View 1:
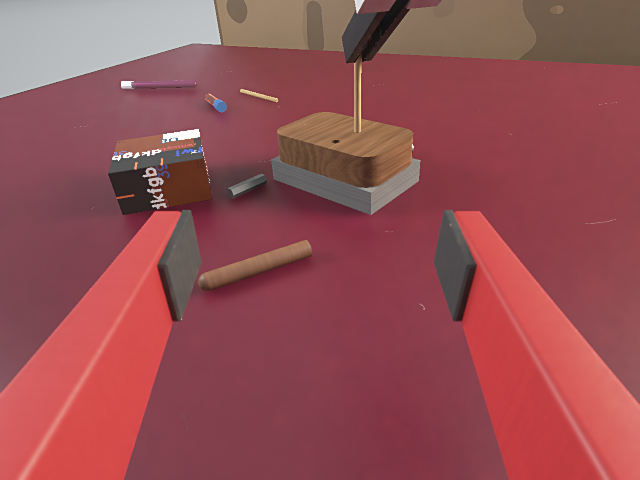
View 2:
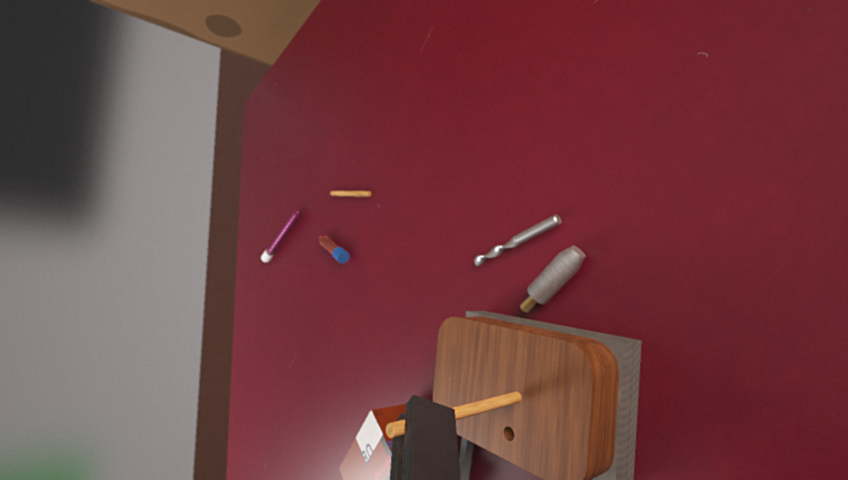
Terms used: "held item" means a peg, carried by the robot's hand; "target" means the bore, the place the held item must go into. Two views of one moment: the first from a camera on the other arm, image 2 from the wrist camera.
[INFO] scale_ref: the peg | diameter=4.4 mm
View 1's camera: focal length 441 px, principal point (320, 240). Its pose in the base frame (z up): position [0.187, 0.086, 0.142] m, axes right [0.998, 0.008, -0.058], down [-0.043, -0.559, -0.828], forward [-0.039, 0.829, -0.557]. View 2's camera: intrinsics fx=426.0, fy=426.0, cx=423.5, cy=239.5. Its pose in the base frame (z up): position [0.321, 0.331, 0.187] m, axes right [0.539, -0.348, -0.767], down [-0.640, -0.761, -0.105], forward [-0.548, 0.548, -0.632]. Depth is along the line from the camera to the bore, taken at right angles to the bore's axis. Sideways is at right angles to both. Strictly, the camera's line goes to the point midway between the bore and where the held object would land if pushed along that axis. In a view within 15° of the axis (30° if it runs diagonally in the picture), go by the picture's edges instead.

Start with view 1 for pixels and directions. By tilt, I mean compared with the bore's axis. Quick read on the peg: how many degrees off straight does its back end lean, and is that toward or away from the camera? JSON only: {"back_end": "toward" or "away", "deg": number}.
{"back_end": "toward", "deg": 2}
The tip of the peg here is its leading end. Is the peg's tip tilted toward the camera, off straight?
No.
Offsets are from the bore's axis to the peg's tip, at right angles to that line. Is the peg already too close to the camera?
No
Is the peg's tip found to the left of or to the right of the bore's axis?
Right
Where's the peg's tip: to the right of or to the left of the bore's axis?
Right
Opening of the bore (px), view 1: (335, 141)
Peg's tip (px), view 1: (357, 131)
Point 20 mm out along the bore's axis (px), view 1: (334, 110)
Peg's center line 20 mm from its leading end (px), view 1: (357, 101)
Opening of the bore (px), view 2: (508, 433)
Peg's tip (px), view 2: (517, 397)
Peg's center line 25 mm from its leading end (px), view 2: (477, 407)
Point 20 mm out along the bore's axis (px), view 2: (476, 442)
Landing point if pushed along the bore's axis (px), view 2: (520, 396)
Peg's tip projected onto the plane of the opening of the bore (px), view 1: (357, 134)
